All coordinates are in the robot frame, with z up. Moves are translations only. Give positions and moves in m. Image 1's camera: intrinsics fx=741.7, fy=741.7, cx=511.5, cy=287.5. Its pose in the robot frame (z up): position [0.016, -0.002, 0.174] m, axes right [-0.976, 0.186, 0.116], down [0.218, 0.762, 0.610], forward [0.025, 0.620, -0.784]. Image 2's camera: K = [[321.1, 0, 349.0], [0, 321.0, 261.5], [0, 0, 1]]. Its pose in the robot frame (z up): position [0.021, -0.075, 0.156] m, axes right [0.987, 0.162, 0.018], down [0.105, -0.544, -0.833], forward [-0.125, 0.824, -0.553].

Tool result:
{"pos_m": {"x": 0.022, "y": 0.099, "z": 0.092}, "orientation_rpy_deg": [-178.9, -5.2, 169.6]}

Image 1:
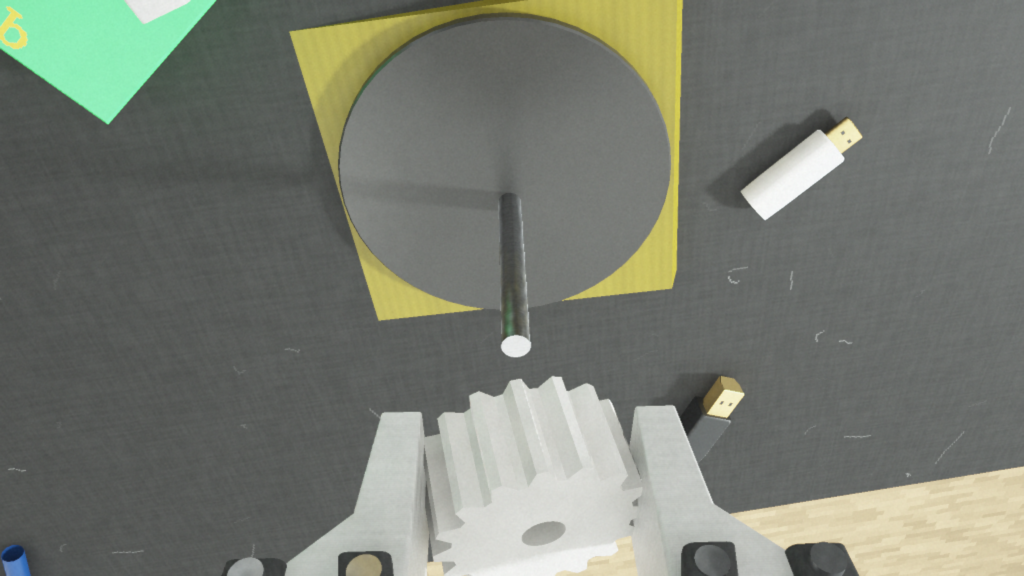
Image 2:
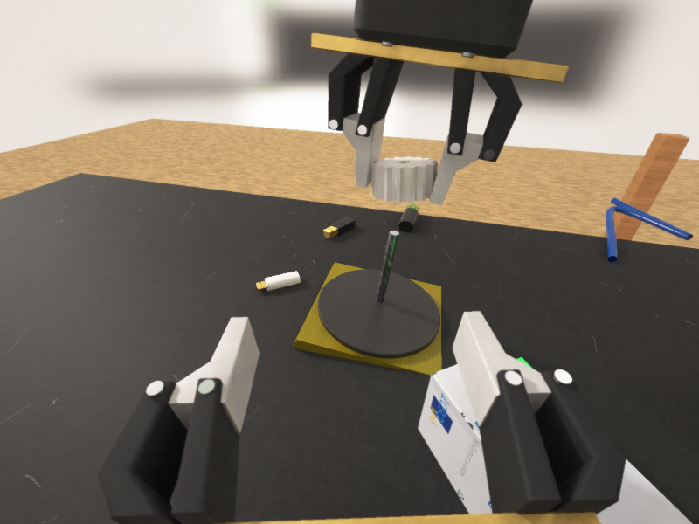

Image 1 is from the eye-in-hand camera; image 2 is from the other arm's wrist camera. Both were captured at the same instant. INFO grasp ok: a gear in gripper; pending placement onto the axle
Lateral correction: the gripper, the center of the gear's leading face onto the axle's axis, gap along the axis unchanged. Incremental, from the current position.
{"x": 0.000, "y": 0.001, "z": 0.000}
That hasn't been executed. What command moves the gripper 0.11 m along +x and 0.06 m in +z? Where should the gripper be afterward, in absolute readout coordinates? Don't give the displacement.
{"x": 0.132, "y": 0.099, "z": 0.152}
